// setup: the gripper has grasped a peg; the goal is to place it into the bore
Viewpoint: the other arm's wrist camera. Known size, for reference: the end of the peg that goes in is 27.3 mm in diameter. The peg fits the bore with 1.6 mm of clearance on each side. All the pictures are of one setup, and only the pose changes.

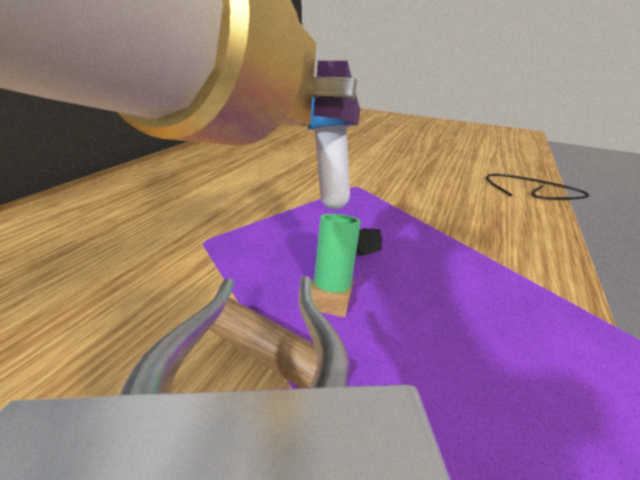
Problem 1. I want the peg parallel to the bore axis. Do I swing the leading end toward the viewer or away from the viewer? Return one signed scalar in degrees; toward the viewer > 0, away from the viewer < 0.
+1
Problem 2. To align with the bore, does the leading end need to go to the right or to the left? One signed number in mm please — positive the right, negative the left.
+5
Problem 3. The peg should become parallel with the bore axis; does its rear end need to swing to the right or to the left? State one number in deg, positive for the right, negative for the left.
+11
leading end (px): (335, 208)

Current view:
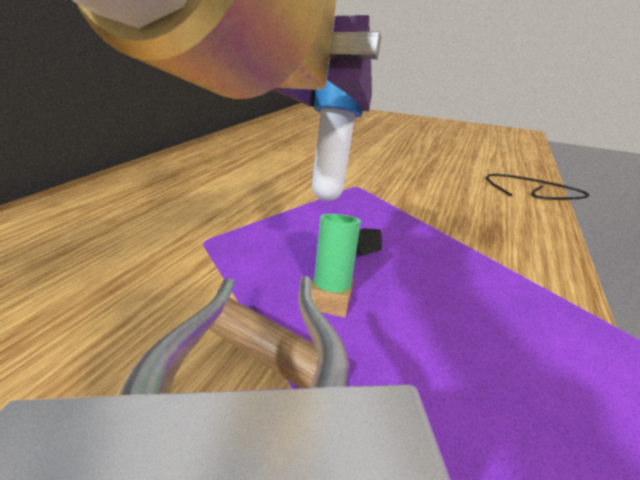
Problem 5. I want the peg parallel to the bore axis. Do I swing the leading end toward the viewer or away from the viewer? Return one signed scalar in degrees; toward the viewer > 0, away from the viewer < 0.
-3
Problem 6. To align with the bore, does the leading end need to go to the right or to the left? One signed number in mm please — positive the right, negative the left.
+15
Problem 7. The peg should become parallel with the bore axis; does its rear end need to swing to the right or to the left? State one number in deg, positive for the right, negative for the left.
-2
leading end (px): (325, 200)

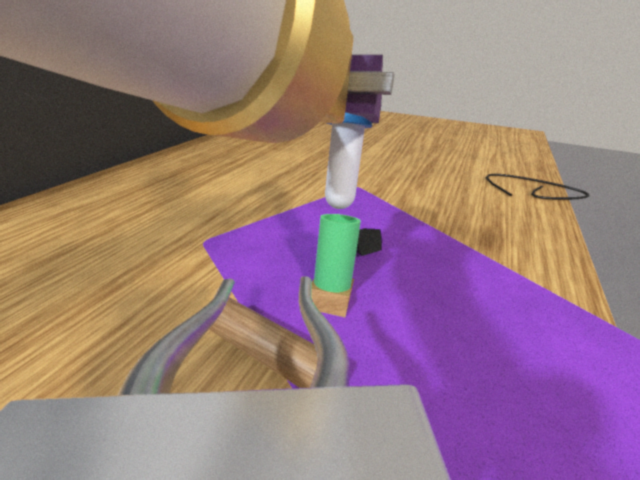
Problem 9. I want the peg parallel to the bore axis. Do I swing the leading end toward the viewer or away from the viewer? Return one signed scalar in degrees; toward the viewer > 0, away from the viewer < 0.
0
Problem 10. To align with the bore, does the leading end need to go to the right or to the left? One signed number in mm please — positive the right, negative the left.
+3
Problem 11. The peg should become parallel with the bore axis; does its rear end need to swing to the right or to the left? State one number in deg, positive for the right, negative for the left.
0
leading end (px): (338, 208)

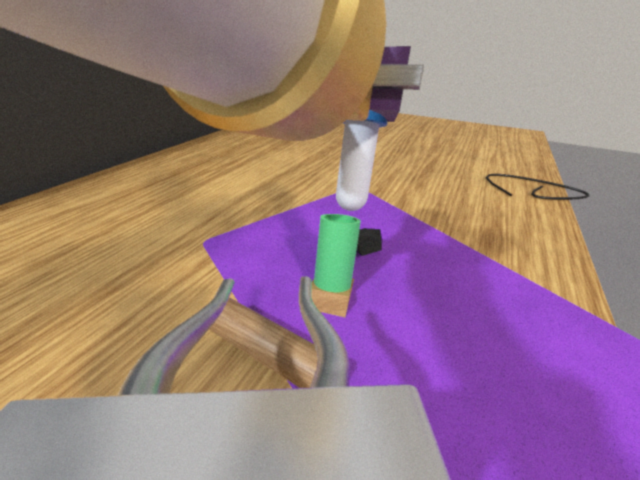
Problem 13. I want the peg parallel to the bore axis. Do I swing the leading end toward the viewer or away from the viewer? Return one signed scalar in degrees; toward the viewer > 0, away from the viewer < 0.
-2
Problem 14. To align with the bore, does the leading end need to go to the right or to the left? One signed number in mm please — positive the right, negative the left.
-7
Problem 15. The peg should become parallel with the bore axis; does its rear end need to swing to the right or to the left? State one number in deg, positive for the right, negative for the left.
0
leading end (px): (349, 210)

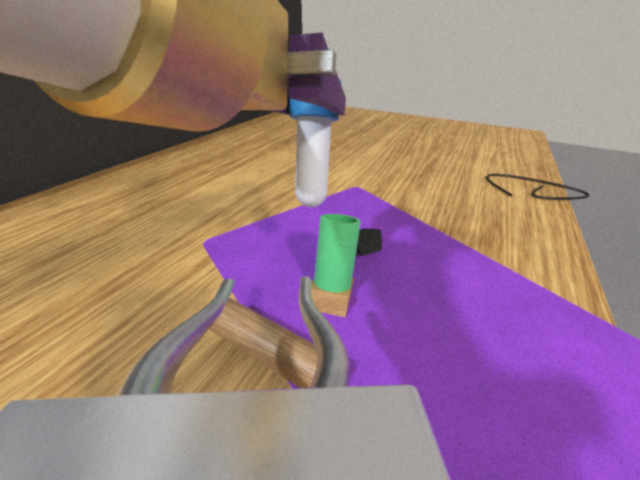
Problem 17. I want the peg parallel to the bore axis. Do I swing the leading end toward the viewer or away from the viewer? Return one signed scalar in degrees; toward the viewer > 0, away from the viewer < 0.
-1
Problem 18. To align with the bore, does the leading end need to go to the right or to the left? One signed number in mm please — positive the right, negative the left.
+28
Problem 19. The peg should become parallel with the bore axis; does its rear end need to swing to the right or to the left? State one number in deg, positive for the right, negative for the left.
+3
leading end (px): (310, 206)

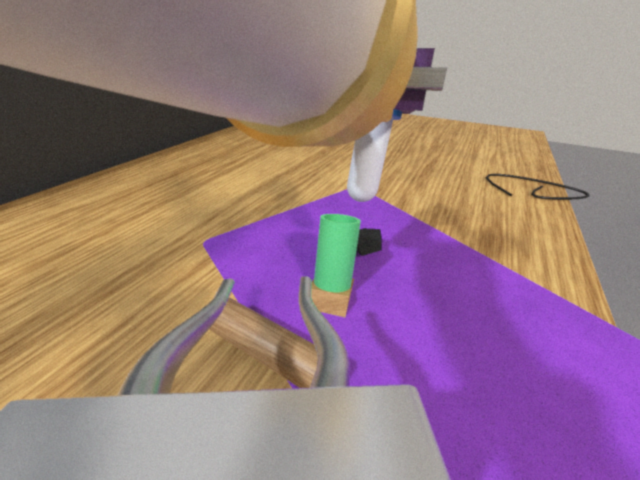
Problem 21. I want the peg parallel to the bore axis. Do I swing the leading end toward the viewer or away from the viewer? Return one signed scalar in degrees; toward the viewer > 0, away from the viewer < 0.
+1
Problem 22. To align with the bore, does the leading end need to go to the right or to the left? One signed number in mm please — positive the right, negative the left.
-15
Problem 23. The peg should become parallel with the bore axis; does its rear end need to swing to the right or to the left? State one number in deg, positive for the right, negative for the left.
-3
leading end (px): (359, 201)

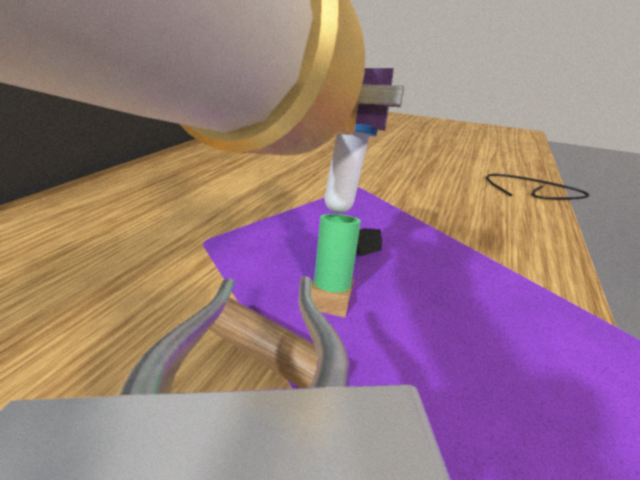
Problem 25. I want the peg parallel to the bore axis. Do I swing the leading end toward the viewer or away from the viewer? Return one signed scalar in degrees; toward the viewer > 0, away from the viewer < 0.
+1
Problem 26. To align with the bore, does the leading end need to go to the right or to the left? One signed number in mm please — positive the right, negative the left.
+4
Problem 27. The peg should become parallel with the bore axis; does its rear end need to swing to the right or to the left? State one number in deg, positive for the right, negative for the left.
-5
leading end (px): (336, 212)

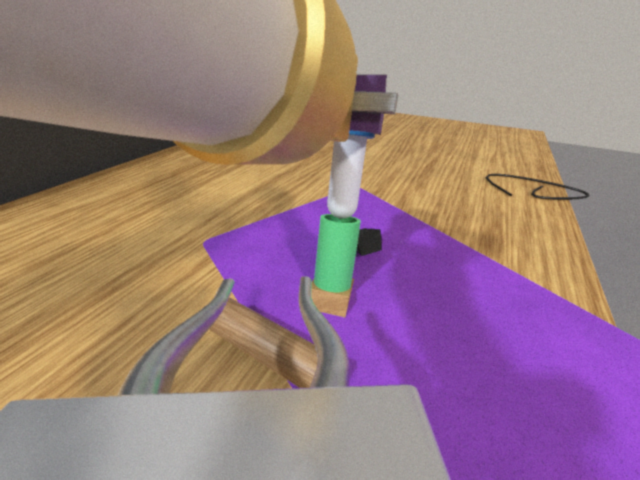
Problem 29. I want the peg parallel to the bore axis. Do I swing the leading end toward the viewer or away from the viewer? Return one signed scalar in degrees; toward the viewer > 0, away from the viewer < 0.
0
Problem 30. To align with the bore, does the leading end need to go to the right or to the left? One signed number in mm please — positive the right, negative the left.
0
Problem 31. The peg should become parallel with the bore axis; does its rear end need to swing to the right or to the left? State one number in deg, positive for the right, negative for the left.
0
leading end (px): (340, 217)
